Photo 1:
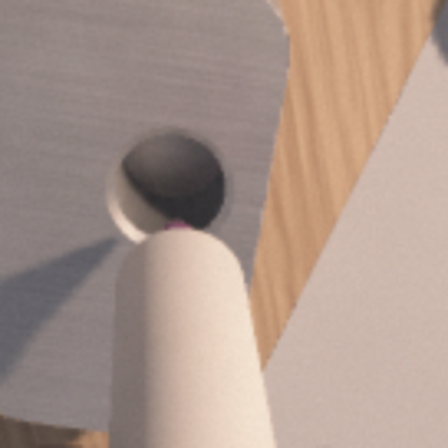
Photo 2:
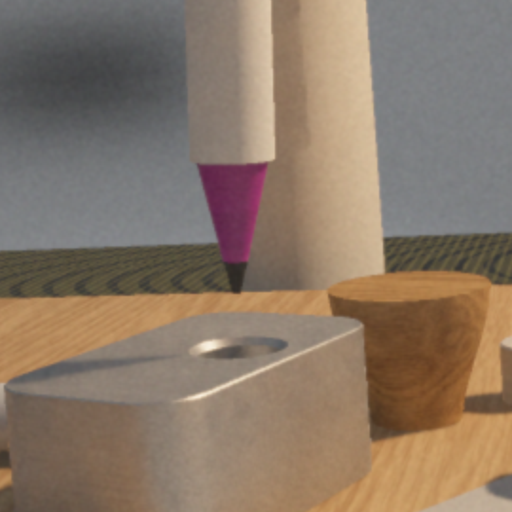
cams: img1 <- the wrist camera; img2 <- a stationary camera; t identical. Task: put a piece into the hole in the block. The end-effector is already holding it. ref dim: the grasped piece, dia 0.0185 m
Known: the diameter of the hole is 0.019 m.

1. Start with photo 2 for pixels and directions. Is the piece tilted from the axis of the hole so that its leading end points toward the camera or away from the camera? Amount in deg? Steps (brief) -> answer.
If it were straight, the piece would be seen about 80° from end-on
It's seen about 79° from end-on
Its back end leans 80 - 79 = 1° toward the camera, so its leading end points away from the camera
So: away, 1°

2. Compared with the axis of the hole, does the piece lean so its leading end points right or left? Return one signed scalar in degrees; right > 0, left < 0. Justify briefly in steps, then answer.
Leading end at [236, 293]
50 mm back along its center line: [229, 64]
If it were straight, that would be at [219, 64]
The difference has a component of 9.6 px right
At about 4.64 px/mm, that's 9.6 / 4.64 = 2.1 mm
Its back end leans asin(2.1 / 50) = 2° that way, so its leading end points left
So: -2

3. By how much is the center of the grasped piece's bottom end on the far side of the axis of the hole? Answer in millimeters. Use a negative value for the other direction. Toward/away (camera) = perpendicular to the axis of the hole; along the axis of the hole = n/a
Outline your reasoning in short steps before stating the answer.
Photo 2: leading end at [236, 293], hole at [238, 347]
Photo 1: leading end at [175, 223], hole at [170, 190]
Let g be the gap along the axis, d the offset away from photo 2's camera, and s the offset to the right in photo 2
s ≈ 0.4 mm
In photo 2 it looks 11.7 mm out along the axis: 0.98 g + 0.21 d = 11.7
In photo 1 it looks 5.2 mm out along the axis: 0.3 g - 0.82 d - 0.49 s = 5.2
Solving: g = 12.4 mm, d = -2.1 mm
So: -2.1
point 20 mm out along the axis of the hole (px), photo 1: [166, 229]
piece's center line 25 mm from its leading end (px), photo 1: [179, 279]
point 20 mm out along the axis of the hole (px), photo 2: [232, 257]
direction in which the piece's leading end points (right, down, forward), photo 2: [0.03, 0.99, 0.10]
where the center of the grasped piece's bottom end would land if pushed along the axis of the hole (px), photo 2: [240, 349]
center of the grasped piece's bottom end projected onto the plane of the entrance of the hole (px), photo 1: [177, 199]
